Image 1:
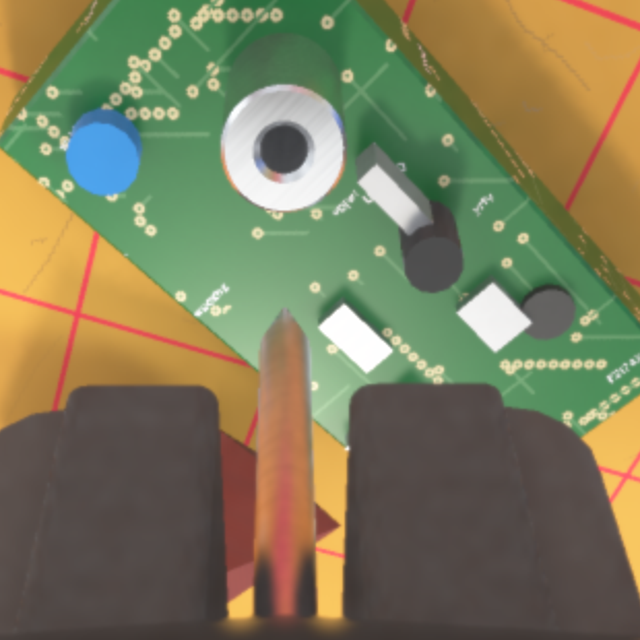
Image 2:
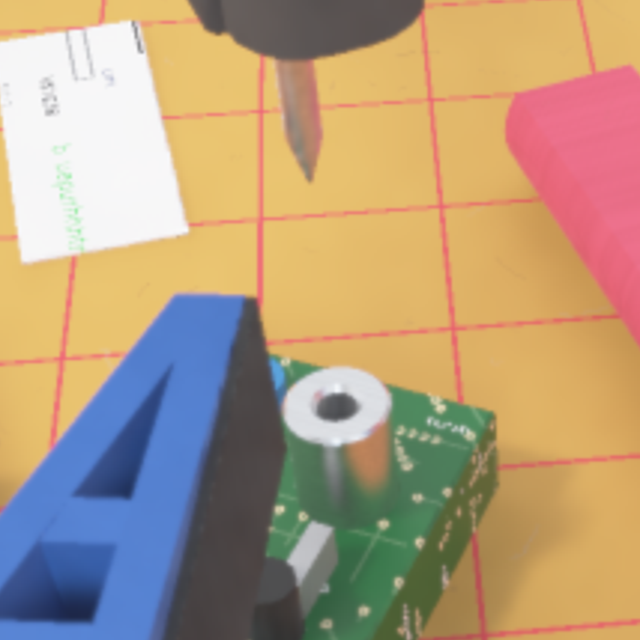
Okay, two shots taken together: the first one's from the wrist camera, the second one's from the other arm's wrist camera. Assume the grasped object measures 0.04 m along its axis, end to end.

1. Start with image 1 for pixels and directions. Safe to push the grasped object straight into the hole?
Yes. It's lined up and straight, so slide it straight in.

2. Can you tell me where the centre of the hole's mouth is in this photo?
[284, 152]

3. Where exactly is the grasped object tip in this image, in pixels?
[284, 310]

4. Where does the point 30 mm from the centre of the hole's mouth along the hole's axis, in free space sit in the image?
[284, 309]

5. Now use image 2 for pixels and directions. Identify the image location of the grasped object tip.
[310, 181]

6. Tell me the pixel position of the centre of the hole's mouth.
[336, 402]

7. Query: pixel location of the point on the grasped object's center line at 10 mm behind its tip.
[298, 97]

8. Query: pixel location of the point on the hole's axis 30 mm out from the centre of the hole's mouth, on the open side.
[307, 190]

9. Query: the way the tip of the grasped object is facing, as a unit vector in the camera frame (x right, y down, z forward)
[0.00, 0.69, 0.73]

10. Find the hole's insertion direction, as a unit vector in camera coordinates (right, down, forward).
[0.00, 0.69, 0.73]

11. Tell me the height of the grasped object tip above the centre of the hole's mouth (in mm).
31.0

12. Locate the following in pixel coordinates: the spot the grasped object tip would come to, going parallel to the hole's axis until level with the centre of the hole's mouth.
[339, 401]

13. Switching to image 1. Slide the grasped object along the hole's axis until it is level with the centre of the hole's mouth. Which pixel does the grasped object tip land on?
[284, 148]

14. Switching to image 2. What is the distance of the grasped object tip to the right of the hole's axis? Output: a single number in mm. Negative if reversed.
0.4
